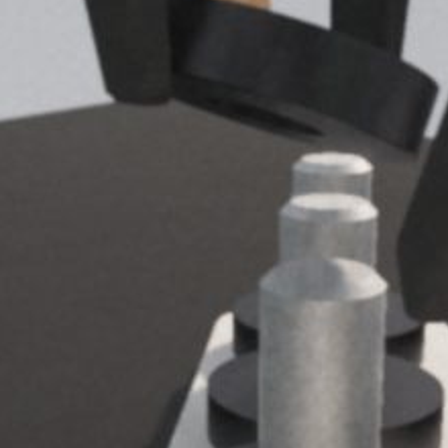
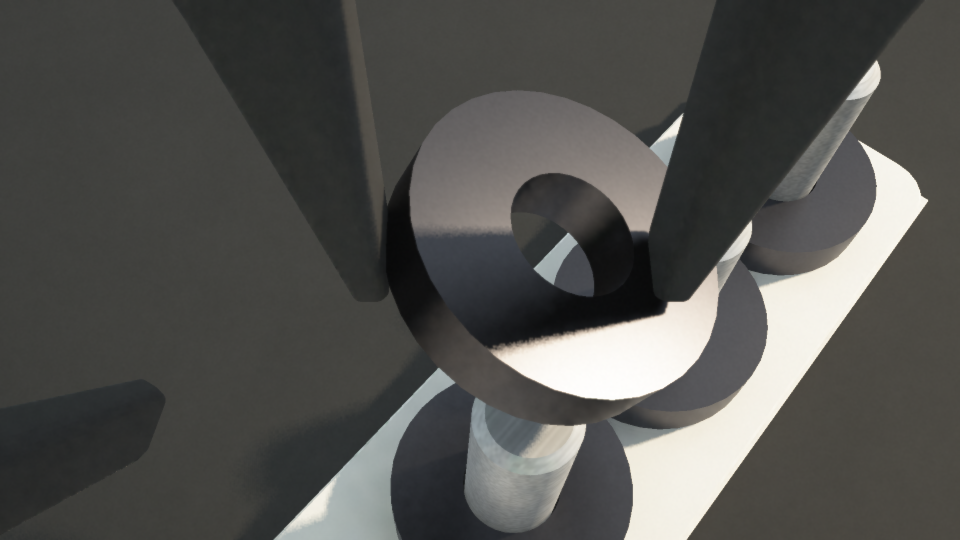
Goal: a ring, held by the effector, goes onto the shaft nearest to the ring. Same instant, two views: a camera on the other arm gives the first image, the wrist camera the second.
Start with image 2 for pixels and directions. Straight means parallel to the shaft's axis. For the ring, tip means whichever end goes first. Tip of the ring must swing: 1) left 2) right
2

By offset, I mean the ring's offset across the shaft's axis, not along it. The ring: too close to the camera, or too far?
Too far

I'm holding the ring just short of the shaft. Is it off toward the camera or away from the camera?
It's off away from the camera.

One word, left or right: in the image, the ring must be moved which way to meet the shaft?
right

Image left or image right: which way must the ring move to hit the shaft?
Image right
